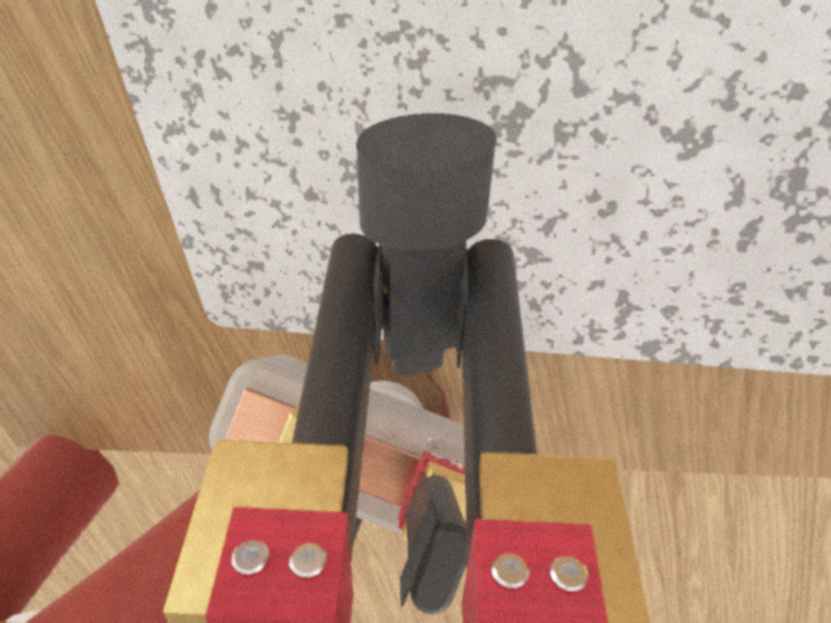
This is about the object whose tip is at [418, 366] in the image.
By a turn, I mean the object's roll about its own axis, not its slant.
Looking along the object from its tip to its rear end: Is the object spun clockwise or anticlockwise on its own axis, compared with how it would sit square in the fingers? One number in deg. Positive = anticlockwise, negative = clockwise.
-17
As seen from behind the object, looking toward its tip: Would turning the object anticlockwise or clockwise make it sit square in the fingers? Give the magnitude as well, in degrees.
Clockwise, 17°
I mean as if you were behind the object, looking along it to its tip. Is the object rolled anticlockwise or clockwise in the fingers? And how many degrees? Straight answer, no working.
Anticlockwise, 17°
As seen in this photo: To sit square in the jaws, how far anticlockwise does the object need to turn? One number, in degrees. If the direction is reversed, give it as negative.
-17
